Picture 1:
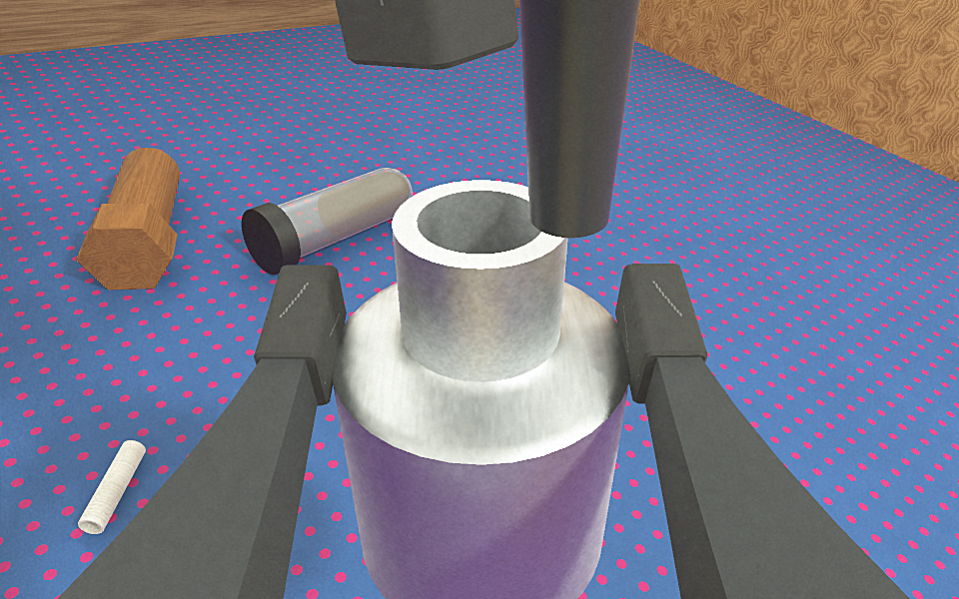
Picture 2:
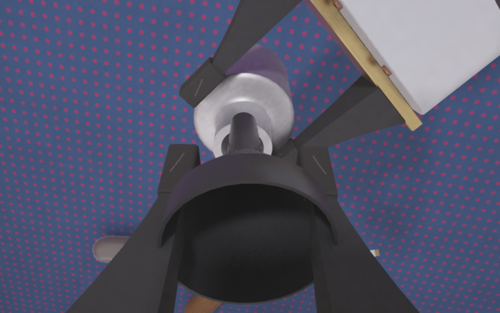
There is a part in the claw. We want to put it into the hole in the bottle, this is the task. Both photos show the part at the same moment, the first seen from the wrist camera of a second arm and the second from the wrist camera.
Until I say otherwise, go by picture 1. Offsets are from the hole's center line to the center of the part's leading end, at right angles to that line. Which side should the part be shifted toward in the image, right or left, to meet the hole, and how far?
Left, 11.7 mm
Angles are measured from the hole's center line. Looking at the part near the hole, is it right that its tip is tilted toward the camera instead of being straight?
No
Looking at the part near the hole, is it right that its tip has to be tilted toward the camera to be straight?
Yes
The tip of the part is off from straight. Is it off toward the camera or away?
away
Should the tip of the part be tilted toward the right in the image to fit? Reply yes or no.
no
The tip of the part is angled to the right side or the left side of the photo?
It is angled to the right side.
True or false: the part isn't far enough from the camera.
True
